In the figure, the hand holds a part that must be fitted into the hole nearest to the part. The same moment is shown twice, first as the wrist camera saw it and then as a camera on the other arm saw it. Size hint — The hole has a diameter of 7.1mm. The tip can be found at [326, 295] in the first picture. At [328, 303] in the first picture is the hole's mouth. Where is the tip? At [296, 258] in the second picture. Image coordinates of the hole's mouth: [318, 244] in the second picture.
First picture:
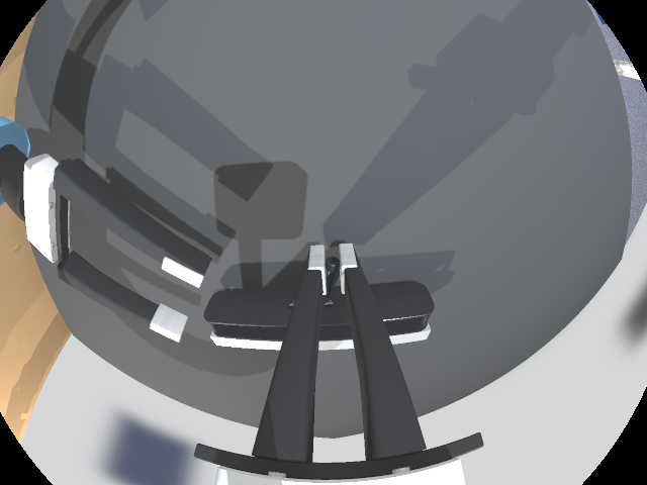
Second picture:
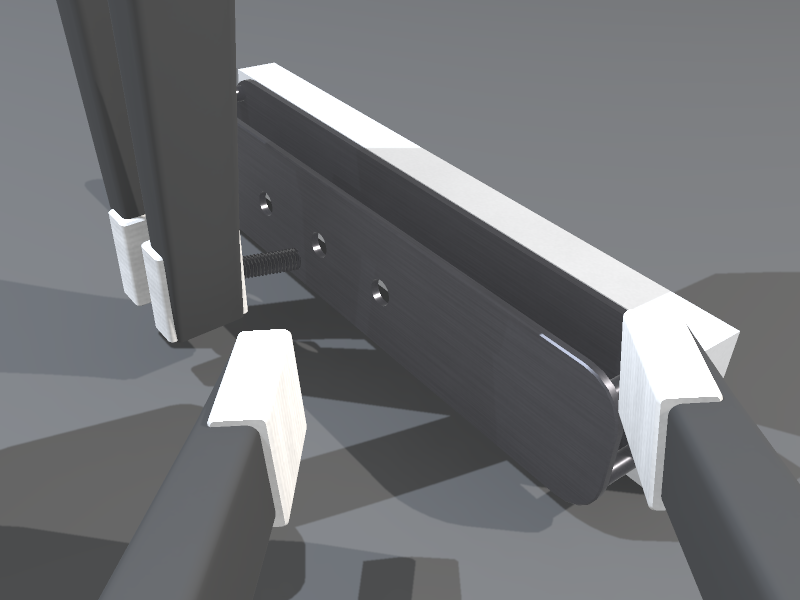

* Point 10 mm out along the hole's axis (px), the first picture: [328, 294]
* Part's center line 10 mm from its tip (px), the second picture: [260, 264]
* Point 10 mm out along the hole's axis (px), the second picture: [286, 255]
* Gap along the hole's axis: 7.9 mm
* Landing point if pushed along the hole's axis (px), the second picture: [322, 250]
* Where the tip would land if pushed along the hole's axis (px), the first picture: [326, 303]
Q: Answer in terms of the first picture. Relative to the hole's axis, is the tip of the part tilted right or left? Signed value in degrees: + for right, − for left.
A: -10
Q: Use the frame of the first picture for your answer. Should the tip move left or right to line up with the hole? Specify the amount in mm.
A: Right, 1.5 mm
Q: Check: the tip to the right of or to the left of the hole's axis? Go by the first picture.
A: Left
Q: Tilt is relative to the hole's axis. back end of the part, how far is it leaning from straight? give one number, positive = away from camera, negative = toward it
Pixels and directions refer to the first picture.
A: -3°
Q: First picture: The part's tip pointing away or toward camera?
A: away
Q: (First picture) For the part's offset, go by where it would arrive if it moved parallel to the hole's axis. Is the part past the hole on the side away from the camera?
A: Yes
